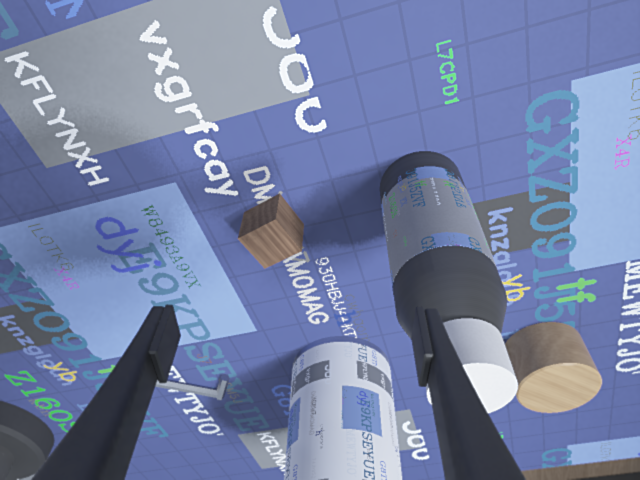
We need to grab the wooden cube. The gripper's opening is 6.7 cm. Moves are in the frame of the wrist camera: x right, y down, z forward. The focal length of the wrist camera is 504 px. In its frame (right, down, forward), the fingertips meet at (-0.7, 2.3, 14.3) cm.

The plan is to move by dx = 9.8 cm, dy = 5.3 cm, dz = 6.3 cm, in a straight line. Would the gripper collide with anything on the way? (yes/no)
yes
